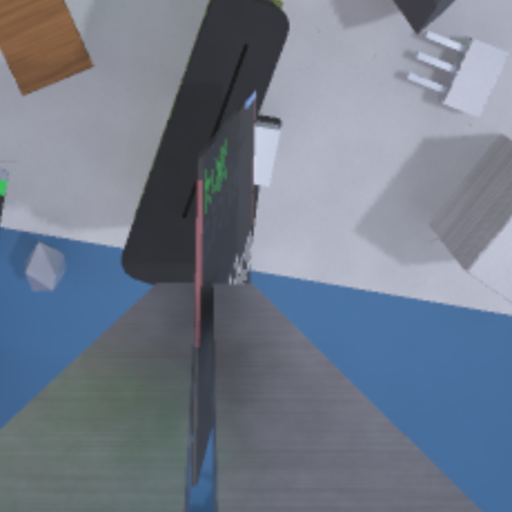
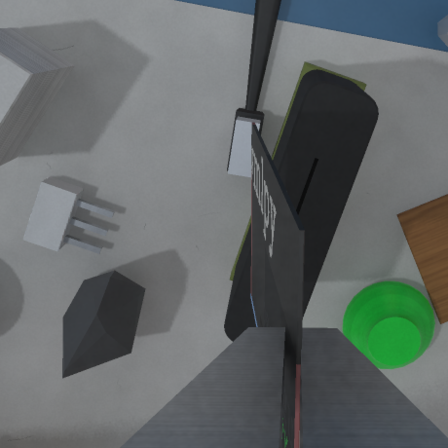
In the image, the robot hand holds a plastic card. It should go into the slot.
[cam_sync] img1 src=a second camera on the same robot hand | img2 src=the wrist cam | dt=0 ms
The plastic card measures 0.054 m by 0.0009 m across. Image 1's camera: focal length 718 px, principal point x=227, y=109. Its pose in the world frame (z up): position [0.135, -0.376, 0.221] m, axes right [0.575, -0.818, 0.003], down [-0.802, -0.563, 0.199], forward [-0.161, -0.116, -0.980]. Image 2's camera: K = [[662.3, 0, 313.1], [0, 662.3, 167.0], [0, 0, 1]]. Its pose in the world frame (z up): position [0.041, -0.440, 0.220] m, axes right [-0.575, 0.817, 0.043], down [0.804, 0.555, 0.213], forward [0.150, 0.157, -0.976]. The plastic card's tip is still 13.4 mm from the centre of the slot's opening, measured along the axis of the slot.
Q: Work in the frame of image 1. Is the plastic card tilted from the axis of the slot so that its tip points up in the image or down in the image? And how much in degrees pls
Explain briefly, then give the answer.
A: Tip at x=251, y=187
50 mm back along its center line: x=227, y=249
If it were straight, that would be at x=260, y=263
The difference has a component of 12.6 px up in the image
At about 4.63 px/mm, that's 12.6 / 4.63 = 2.7 mm
Its tail end leans asin(2.7 / 50) = 3° that way, so its tip points down in the image
Answer: 3 deg down

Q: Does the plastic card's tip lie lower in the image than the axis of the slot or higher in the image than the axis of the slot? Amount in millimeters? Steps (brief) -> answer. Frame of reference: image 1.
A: Tip at x=251, y=187, slot at x=214, y=133
Gap along the axis ≈ 13.4 mm
Pushed straight in, it lands at x=250, y=173
Its miss has a component of 40.8 px down in the image
Scale that way ≈ 3.36 px/mm
Offset = 40.8 / 3.36 = 12.1 mm
Answer: 12.1 mm lower

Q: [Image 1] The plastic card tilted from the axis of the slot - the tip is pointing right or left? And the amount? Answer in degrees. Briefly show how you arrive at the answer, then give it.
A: Tip at x=251, y=187
50 mm back along its center line: x=227, y=249
If it were straight, that would be at x=260, y=263
The difference has a component of 33.0 px left
At about 4.92 px/mm, that's 33.0 / 4.92 = 6.7 mm
Its tail end leans asin(6.7 / 50) = 8° that way, so its tip points right
Answer: 8 deg right

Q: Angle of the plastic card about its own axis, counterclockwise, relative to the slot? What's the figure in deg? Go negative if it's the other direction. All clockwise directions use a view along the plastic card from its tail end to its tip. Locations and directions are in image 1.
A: 18

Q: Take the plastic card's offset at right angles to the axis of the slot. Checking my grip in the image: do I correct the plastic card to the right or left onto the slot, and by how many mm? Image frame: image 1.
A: Left, 10.2 mm

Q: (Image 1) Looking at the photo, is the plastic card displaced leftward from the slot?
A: No
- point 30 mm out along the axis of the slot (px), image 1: x=212, y=161
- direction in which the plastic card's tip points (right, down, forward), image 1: [0.13, -0.14, 0.98]
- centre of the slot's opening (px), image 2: x=287, y=238
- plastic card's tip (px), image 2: x=252, y=213
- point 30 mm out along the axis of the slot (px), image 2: x=288, y=273
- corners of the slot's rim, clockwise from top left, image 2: x=313, y=161, x=317, y=162, x=263, y=311, x=259, y=310
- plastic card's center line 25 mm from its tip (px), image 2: x=261, y=245
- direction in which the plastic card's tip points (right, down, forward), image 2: [-0.18, -0.26, 0.95]
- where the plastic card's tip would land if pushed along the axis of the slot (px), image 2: x=254, y=201
